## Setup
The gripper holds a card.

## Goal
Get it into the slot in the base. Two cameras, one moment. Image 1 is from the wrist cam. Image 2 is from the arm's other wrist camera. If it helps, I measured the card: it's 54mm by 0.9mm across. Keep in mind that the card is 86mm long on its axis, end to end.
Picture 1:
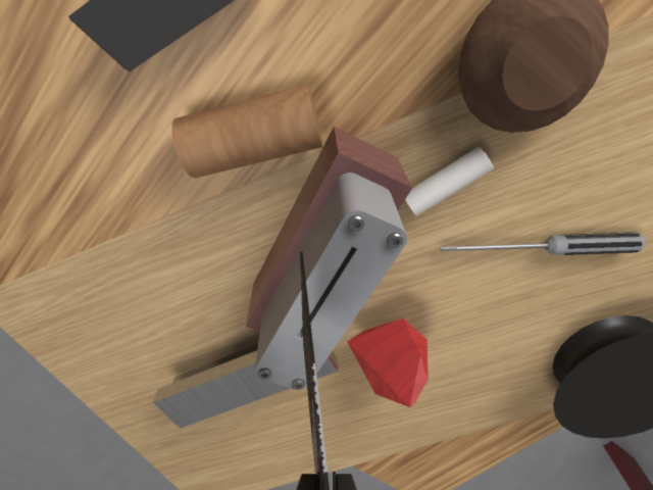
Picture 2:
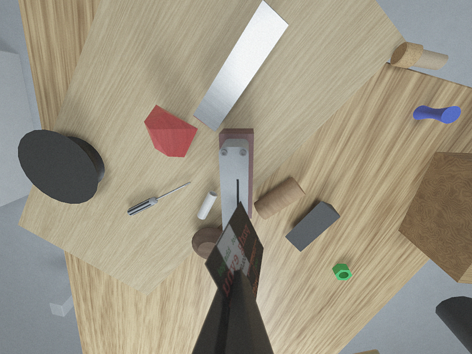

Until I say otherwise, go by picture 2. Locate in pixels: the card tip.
(252, 224)
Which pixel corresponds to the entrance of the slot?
(237, 202)
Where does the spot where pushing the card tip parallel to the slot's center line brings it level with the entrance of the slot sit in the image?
(251, 210)
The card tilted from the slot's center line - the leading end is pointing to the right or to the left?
Right
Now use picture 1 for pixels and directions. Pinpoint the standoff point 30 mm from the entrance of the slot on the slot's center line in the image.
(327, 344)
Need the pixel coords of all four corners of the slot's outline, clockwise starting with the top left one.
(352, 247), (357, 249), (300, 338), (296, 337)
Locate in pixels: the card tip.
(302, 302)
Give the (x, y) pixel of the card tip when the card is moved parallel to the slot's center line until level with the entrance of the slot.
(303, 266)
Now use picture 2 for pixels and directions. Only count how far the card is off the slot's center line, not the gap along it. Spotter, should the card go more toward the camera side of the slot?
Yes
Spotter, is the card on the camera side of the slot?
No
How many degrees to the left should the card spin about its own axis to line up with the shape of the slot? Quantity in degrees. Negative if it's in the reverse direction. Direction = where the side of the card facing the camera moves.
-27
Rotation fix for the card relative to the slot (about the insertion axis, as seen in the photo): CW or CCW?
CW
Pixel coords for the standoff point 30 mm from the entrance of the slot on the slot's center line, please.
(236, 219)
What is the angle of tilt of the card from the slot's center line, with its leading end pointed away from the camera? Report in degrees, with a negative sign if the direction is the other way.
8
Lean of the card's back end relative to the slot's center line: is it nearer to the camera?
Yes
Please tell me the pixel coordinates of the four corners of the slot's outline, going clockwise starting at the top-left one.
(236, 179), (238, 179), (239, 223), (237, 223)
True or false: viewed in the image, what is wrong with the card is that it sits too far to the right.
True
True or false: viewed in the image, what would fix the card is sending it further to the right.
False
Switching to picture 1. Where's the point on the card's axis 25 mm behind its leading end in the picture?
(308, 360)
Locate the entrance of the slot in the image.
(324, 296)
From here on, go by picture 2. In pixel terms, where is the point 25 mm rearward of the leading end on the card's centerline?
(247, 239)
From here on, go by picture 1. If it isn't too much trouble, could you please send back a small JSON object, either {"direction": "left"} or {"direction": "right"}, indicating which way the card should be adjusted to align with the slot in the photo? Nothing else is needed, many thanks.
{"direction": "right"}
